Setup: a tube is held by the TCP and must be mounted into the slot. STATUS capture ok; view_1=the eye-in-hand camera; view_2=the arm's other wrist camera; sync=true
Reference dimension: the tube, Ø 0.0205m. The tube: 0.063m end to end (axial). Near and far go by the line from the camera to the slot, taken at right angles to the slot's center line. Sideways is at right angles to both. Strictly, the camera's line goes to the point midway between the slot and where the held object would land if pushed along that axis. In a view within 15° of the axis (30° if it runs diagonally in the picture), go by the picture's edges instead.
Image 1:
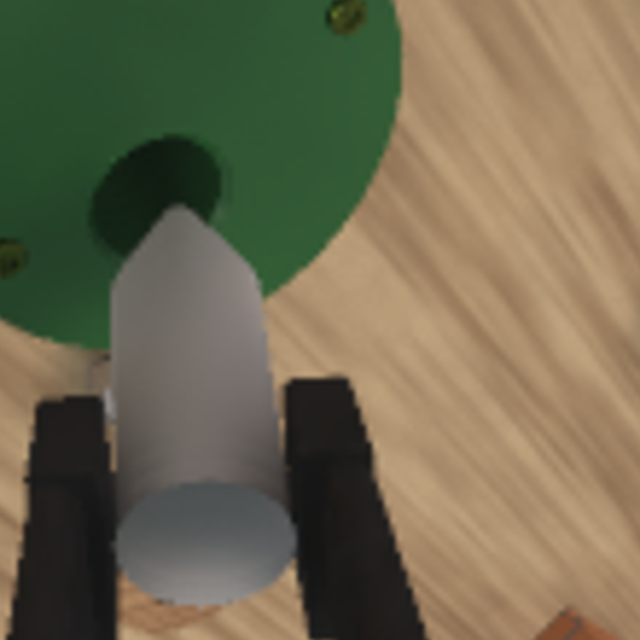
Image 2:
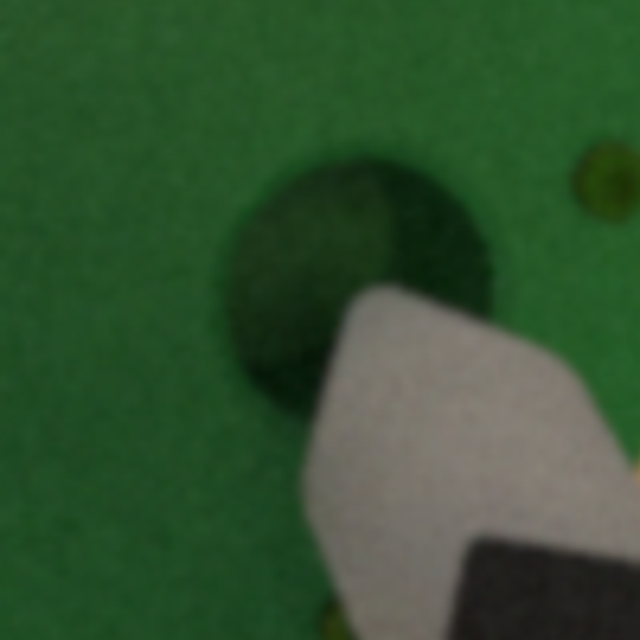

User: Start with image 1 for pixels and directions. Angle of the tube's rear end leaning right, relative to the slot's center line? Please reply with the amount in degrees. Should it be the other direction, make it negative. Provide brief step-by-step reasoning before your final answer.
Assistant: Tip at [179, 220]
50 mm back along its center line: [198, 462]
If it were straight, that would be at [345, 427]
The difference has a component of 135.8 px left
At about 8.32 px/mm, that's 135.8 / 8.32 = 16.3 mm
Its rear end leans asin(16.3 / 50) = 19° that way, so its tip points right
Answer: -19
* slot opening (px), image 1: [162, 204]
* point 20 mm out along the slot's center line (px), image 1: [218, 274]
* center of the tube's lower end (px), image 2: [381, 318]
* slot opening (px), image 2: [367, 301]
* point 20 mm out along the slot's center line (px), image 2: [451, 356]
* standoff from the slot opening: 6.5 mm
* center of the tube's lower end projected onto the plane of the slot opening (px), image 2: [355, 301]
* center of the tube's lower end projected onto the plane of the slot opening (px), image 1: [161, 199]
